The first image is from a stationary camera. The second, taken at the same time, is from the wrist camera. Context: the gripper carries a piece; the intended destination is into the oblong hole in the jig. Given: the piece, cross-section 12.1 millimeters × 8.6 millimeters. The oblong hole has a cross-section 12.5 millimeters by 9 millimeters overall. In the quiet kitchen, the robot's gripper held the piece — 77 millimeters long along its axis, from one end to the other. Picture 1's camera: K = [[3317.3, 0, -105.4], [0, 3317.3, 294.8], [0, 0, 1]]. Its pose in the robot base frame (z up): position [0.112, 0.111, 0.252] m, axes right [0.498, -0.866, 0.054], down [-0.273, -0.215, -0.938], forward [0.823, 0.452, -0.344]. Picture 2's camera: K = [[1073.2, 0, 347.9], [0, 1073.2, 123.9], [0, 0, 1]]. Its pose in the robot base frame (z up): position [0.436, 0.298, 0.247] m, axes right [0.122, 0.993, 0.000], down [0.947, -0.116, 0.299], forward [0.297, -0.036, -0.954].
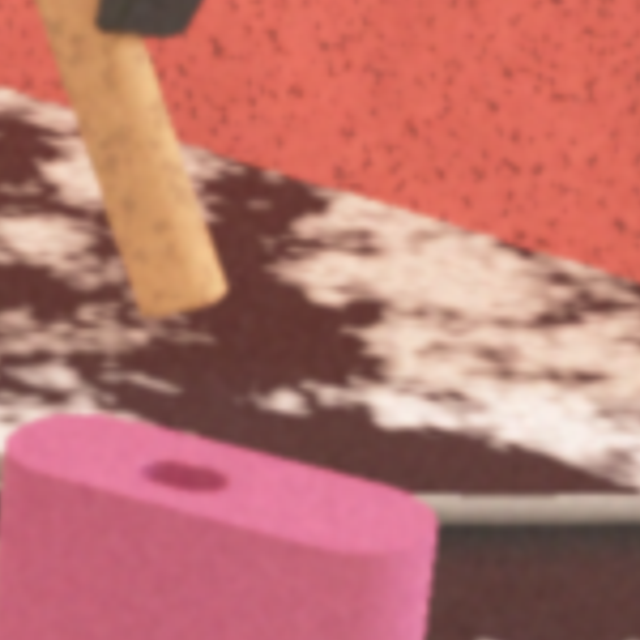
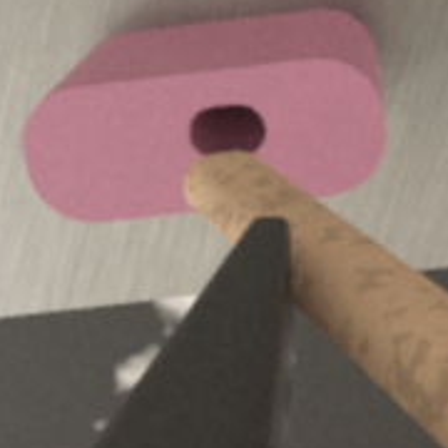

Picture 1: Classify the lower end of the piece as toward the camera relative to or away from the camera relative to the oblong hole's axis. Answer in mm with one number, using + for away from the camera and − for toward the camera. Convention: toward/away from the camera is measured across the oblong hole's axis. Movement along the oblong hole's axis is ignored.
+0.6
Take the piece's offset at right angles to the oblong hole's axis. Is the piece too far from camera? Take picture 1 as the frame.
Yes
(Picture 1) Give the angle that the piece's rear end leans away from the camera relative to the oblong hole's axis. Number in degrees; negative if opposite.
+12
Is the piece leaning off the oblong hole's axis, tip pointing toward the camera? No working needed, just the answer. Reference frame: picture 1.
yes
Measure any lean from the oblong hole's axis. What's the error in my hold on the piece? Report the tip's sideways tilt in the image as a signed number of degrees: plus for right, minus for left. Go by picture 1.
23°
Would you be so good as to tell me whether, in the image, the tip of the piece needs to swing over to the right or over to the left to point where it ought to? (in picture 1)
It needs to swing 23° over to the left.
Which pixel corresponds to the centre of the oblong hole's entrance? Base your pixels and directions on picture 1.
(183, 475)
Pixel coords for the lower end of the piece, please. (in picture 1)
(185, 306)
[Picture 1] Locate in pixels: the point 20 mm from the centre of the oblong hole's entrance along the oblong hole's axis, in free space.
(196, 334)
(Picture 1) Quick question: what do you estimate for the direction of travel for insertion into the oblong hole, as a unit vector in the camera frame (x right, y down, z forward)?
[-0.05, 0.94, 0.34]
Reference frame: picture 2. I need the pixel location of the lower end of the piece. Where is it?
(222, 180)
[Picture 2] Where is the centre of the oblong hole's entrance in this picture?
(227, 132)
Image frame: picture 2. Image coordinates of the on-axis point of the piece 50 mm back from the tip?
(388, 316)
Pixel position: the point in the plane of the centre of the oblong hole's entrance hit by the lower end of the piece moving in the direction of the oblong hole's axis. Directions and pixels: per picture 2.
(239, 130)
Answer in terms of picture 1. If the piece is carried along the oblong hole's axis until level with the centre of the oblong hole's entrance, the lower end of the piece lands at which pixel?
(170, 472)
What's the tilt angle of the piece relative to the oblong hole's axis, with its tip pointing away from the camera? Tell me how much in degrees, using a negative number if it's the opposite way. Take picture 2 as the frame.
+11
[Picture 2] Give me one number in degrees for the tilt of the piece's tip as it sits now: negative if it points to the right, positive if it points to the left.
+24°
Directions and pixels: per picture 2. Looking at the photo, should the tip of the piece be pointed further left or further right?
It should be pointed further right.
